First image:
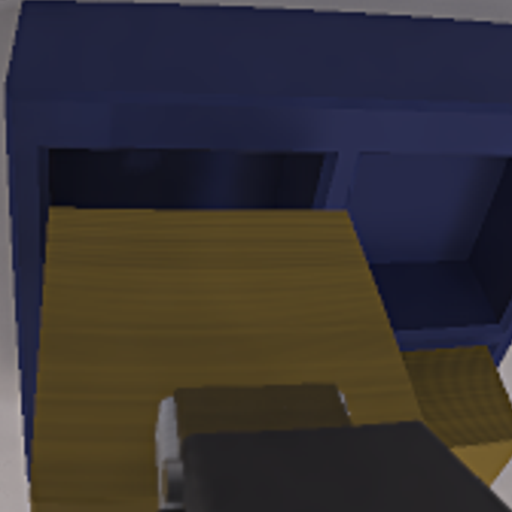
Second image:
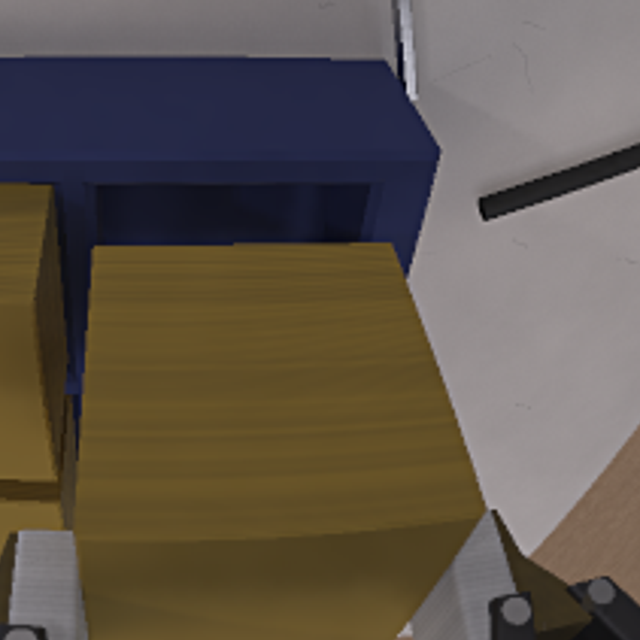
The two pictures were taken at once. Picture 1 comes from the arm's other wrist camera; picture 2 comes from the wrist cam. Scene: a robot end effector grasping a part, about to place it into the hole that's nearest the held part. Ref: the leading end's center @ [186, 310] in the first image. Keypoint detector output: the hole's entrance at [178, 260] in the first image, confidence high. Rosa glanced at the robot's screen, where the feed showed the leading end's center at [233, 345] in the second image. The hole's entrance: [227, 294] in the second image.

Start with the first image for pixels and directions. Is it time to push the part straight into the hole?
Yes. It's lined up and straight, so push it straight in.
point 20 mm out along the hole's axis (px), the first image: [186, 329]
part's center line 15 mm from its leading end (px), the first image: [192, 368]
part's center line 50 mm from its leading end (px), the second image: [258, 569]
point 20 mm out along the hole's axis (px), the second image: [236, 363]
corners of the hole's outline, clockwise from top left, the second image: [94, 190], [373, 189], [329, 373], [102, 378]
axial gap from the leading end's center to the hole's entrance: 14.8 mm
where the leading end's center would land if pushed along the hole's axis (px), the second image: [227, 295]
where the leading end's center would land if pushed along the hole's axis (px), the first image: [180, 260]
